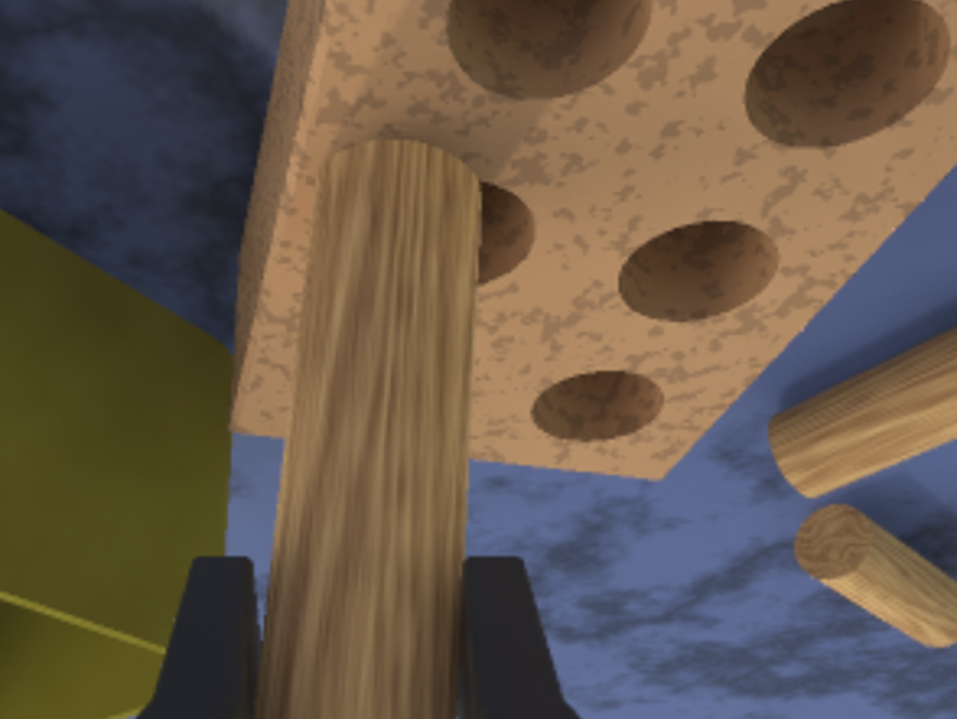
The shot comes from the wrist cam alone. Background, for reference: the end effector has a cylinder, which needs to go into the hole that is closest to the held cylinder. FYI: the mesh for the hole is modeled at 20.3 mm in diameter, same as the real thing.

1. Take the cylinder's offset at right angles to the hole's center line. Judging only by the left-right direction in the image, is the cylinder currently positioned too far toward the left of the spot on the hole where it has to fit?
Yes
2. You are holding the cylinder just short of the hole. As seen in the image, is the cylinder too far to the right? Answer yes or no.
No
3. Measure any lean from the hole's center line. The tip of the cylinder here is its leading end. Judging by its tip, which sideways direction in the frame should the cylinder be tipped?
Left
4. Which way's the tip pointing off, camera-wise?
Toward the camera.
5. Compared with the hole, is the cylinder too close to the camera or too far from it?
Too close
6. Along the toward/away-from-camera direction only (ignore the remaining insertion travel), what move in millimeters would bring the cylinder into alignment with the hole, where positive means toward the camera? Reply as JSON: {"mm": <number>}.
{"mm": -9.1}
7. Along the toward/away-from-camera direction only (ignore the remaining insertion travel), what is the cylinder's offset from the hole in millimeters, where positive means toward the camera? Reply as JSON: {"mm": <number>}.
{"mm": 9.1}
